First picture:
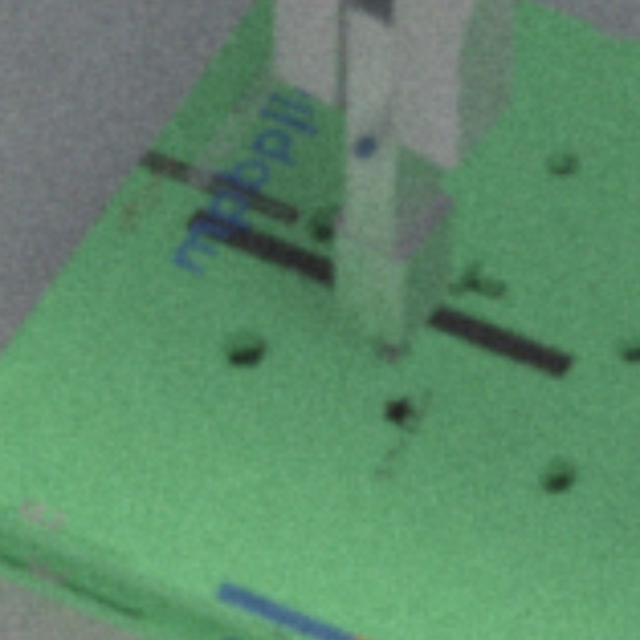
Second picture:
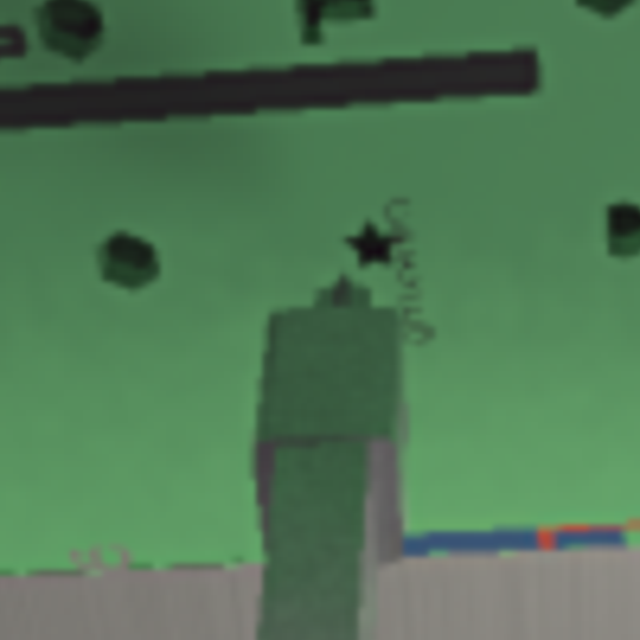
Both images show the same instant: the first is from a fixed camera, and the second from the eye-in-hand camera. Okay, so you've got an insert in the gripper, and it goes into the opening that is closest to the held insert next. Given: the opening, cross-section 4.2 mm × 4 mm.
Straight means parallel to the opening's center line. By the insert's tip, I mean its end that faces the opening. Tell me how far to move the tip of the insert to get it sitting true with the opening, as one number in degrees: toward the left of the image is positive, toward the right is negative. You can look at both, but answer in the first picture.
-3°
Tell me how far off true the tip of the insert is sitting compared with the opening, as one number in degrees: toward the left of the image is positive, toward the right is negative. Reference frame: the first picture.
3°
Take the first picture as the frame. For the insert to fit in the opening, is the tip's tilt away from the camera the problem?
Yes
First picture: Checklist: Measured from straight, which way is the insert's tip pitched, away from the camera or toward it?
The tip is pitched 2° away from the camera.
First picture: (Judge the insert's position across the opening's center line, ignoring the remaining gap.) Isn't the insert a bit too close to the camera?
No
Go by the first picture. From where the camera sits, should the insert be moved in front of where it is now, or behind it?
in front
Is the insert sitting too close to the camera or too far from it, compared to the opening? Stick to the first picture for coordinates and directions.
Too far
